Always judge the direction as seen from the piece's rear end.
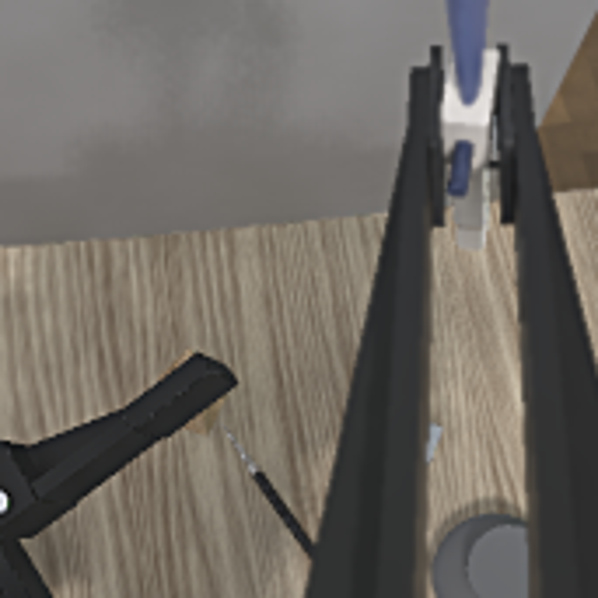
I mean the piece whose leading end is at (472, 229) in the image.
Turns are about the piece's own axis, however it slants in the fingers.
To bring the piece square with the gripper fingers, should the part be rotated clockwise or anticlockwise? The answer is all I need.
Anticlockwise
